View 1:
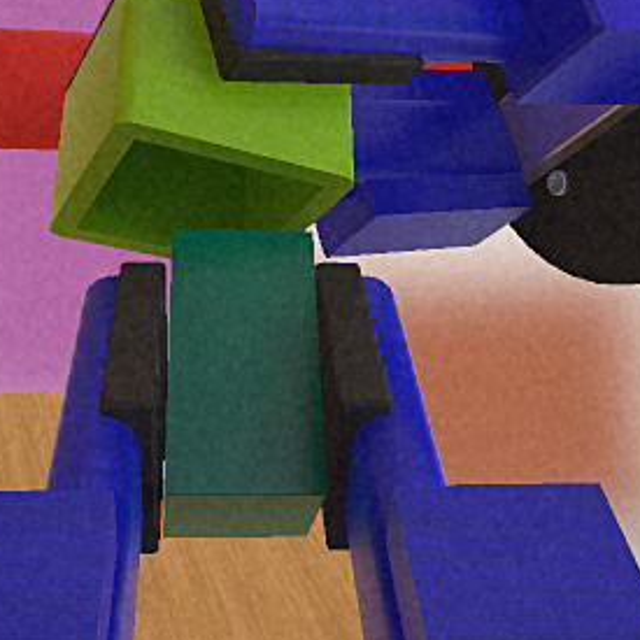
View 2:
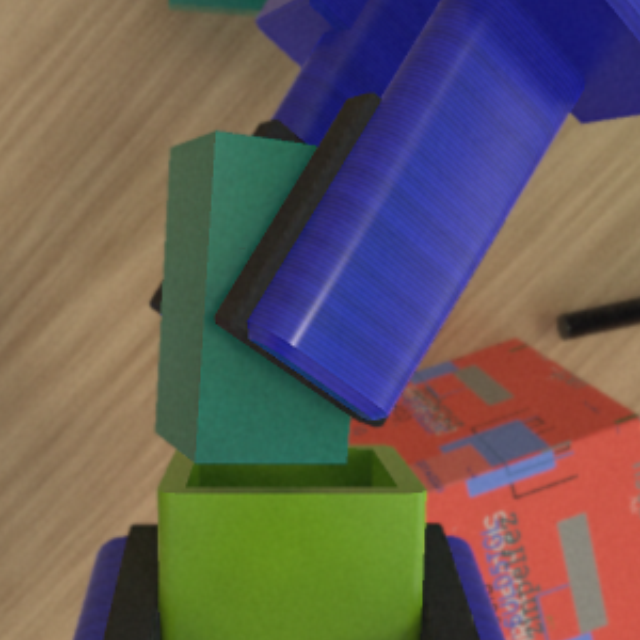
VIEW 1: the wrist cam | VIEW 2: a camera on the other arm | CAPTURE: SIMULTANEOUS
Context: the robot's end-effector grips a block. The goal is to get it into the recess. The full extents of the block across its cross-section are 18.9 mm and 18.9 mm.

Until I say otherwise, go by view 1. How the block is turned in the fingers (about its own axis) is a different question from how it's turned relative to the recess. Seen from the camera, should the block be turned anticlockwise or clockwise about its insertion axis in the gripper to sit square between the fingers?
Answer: Anticlockwise
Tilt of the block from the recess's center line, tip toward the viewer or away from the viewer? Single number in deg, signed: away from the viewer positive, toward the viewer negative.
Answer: +4
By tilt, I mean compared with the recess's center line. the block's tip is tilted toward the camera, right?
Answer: no
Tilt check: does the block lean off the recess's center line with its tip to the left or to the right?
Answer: left
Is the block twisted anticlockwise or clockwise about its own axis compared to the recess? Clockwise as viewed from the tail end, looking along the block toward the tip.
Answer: anticlockwise
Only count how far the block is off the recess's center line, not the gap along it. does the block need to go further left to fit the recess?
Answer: yes
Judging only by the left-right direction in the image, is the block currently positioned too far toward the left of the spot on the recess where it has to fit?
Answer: No
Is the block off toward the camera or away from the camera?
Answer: away from the camera
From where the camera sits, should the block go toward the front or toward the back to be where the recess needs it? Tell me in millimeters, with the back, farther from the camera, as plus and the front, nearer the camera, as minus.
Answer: -8.6 mm
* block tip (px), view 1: (238, 264)
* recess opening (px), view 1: (195, 208)
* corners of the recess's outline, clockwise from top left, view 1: (134, 138), (325, 186), (243, 263), (74, 228)
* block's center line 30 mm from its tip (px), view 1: (240, 471)
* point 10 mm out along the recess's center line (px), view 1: (192, 275)
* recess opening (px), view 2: (289, 465)
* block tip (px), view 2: (246, 448)
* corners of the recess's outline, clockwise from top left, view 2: (199, 447), (372, 448), (398, 487), (185, 487)
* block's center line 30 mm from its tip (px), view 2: (264, 201)
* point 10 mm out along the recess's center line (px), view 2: (289, 392)
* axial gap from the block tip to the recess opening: 4.1 mm
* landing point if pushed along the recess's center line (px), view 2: (246, 479)
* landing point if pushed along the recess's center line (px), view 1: (238, 238)
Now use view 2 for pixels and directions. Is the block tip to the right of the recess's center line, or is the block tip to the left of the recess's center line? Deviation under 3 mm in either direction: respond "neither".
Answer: left
